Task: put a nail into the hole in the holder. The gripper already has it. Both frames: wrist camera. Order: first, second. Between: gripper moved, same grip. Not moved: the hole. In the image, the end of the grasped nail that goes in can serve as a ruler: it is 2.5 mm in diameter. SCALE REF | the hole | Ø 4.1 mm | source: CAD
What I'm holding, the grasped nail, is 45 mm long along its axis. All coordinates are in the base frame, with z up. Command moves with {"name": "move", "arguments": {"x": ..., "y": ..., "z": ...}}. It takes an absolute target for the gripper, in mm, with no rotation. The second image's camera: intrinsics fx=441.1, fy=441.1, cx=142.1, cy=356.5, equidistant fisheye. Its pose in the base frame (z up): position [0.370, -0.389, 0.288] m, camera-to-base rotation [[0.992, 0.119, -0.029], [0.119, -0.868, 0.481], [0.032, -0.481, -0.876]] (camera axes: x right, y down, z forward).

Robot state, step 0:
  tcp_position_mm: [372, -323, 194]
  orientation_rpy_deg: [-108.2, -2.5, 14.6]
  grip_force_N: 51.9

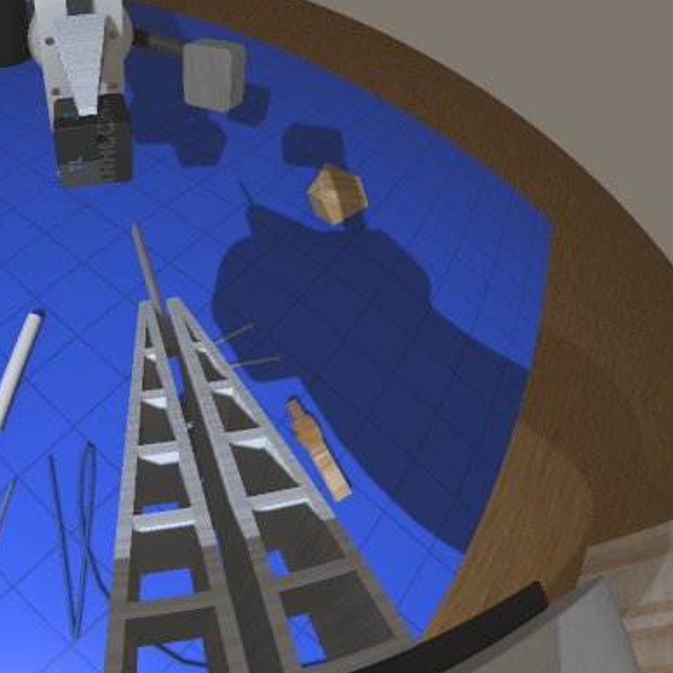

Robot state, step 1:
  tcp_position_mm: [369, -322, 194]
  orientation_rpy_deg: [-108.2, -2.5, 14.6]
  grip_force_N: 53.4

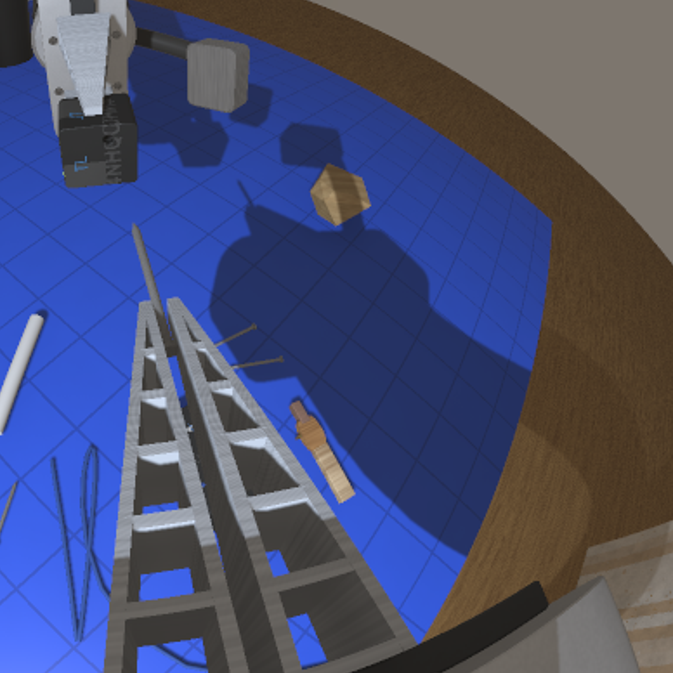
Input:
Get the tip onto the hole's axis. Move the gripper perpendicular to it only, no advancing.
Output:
{"name": "move", "arguments": {"x": 366, "y": -323, "z": 193}}
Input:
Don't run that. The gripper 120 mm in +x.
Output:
{"name": "move", "arguments": {"x": 489, "y": -322, "z": 194}}
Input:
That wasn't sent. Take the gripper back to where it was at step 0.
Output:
{"name": "move", "arguments": {"x": 372, "y": -323, "z": 194}}
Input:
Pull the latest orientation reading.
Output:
[-108.2, -2.5, 14.6]
